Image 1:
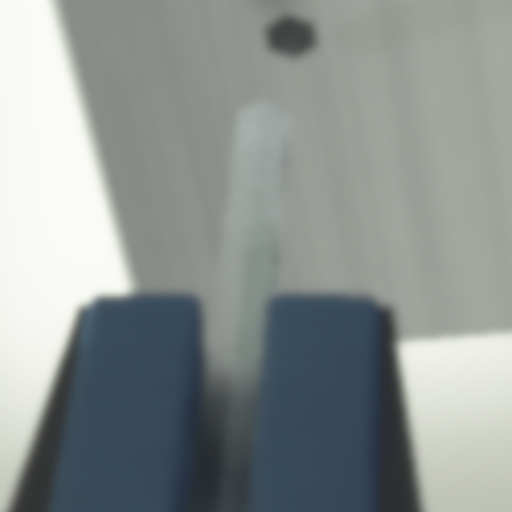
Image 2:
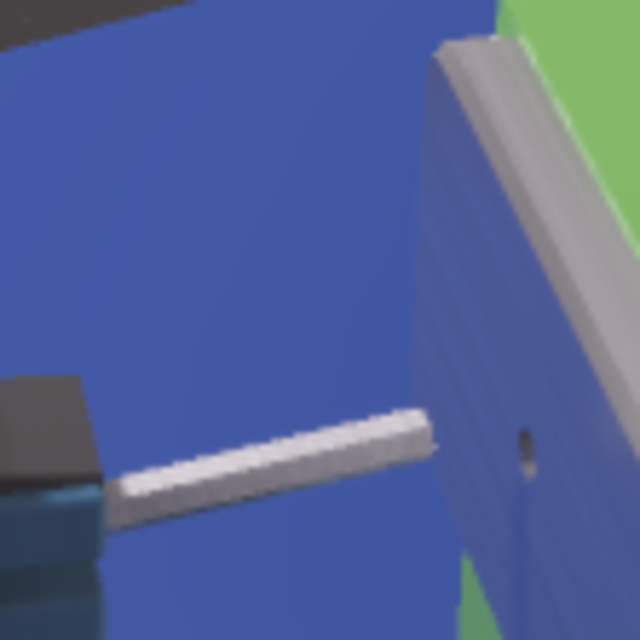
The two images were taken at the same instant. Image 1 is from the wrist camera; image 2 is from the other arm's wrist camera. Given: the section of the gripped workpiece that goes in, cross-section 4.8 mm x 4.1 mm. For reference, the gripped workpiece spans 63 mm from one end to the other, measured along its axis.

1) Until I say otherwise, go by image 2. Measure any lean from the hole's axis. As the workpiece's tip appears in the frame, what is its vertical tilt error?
Tip tilted up
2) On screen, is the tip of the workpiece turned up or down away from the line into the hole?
up
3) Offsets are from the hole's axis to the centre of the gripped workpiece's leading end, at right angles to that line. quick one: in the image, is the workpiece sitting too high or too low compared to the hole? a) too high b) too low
a
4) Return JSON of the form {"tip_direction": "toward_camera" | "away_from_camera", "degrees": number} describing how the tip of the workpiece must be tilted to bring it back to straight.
{"tip_direction": "toward_camera", "degrees": 6}
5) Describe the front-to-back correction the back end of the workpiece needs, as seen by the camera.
Leaning away from the camera
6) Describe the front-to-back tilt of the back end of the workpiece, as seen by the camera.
Leaning toward the camera
